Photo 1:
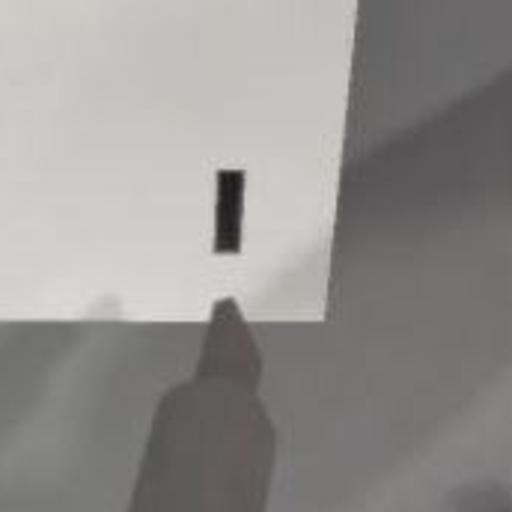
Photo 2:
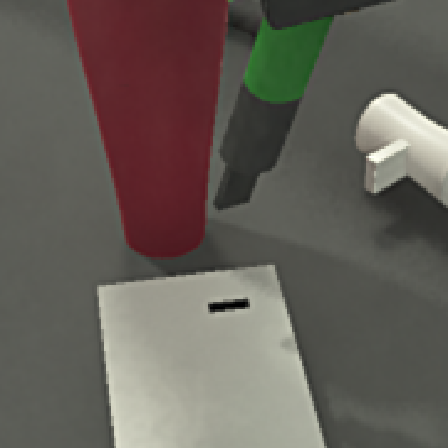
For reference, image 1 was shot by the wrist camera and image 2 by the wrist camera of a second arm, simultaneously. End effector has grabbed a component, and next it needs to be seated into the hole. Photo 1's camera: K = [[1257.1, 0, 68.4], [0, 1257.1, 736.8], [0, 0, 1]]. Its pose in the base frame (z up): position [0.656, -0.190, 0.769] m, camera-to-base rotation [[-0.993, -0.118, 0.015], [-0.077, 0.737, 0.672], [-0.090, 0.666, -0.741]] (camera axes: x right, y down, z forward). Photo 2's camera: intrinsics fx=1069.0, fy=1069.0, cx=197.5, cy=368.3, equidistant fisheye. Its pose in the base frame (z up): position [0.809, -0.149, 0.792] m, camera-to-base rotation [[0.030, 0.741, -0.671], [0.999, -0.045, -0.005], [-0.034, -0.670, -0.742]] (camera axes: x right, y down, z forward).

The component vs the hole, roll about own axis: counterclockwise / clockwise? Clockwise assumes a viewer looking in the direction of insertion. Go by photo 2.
Counterclockwise
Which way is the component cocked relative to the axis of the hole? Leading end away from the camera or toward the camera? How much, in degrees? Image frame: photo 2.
Away, 6°
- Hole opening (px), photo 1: (229,212)
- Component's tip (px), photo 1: (239,330)
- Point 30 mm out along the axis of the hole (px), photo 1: (230,336)
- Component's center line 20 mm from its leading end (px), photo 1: (202,488)
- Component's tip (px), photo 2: (230,203)
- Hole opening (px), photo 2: (228,305)
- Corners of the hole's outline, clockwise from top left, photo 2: (209,304), (246,299), (248,307), (210,311)
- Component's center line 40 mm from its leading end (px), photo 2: (289,43)
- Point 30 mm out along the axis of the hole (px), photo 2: (226,194)
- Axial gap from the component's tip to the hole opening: 26.9 mm
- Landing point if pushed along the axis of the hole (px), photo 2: (232,302)
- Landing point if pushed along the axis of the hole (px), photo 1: (236,221)
